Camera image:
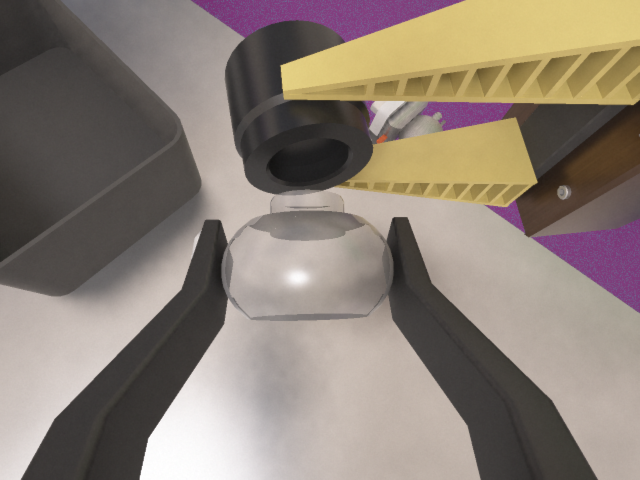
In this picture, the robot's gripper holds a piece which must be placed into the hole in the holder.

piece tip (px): (307, 200)
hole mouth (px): (309, 164)
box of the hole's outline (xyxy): [269, 140, 349, 185]
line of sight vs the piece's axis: 75°
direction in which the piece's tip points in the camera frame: [-0.02, -0.99, 0.16]
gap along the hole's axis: 11.2 mm
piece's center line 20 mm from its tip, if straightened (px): (321, 266)
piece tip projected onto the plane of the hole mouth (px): (299, 166)
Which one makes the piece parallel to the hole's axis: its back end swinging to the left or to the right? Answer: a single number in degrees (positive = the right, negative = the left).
11
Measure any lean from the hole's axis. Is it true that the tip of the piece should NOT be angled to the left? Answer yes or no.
no
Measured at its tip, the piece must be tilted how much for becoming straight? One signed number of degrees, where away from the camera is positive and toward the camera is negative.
+9°
